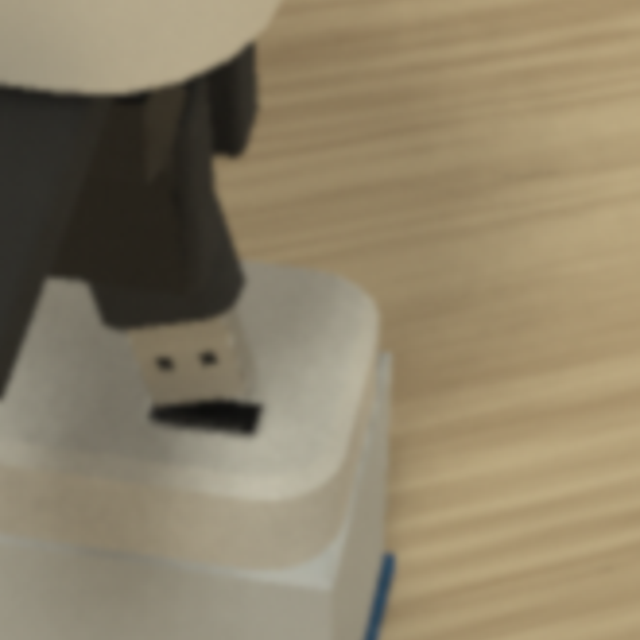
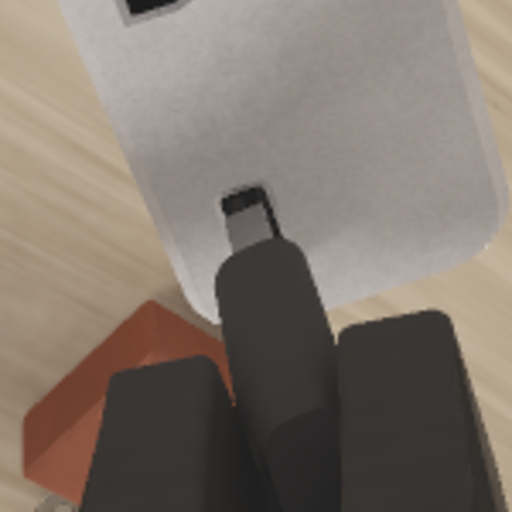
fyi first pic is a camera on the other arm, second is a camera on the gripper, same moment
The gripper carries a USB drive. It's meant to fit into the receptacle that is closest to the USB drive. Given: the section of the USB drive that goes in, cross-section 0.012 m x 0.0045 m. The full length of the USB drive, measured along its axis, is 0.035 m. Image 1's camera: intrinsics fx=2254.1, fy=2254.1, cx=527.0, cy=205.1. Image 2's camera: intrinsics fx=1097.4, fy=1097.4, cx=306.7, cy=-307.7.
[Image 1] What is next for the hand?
Swing the USB drive's rear end 16 degrees to the right and 12 degrees toward the viewer, pivoting on its tip. Then guide it straight in.
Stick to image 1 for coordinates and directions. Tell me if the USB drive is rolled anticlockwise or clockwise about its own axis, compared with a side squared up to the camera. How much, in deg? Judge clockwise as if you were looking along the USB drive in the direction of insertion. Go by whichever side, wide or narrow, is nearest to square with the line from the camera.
clockwise, 25 degrees
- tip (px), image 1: [206, 390]
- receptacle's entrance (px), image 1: [205, 412]
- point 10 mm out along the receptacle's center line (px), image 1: [204, 349]
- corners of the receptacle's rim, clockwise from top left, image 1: [157, 389], [264, 404], [254, 435], [146, 420]
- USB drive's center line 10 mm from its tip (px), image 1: [180, 318]
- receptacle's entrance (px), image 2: [256, 232]
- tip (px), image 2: [259, 259]
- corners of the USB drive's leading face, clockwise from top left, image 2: [223, 217], [261, 201], [295, 300], [257, 317]
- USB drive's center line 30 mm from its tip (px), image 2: [308, 438]
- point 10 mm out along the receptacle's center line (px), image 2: [266, 306]
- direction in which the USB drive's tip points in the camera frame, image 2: [-0.18, 0.01, 0.98]
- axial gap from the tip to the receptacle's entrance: 3.6 mm
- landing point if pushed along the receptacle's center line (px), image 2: [256, 233]
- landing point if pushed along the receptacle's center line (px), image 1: [206, 412]
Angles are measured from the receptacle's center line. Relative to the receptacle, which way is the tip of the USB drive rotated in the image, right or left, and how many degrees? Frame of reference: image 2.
Left, 4 degrees
